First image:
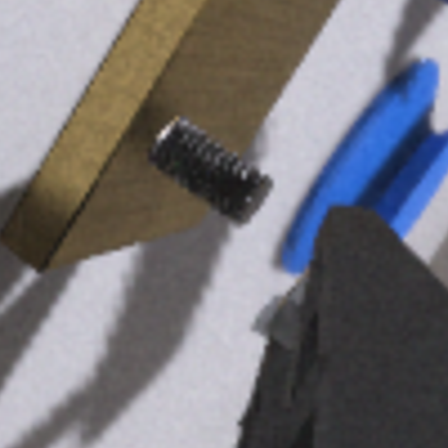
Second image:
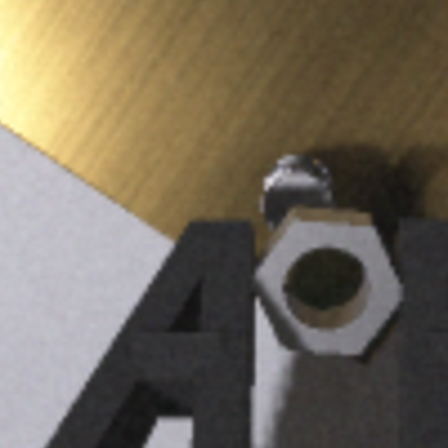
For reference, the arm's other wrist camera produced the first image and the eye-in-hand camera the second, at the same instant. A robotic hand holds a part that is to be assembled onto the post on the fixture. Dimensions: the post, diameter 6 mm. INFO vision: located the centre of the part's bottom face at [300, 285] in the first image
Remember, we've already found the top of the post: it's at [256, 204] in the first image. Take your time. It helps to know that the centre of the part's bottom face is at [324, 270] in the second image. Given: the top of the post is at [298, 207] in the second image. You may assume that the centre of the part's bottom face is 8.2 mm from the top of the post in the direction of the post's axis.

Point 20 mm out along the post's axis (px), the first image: [427, 323]
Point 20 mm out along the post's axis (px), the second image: [293, 261]
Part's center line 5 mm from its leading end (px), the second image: [327, 288]
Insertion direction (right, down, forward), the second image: [-0.01, -0.11, 0.99]
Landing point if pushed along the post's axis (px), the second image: [323, 247]
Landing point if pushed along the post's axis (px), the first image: [231, 236]
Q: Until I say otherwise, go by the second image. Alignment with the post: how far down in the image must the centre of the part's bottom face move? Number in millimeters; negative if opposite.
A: -3.4
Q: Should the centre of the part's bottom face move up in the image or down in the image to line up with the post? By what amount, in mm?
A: Up, 3.4 mm
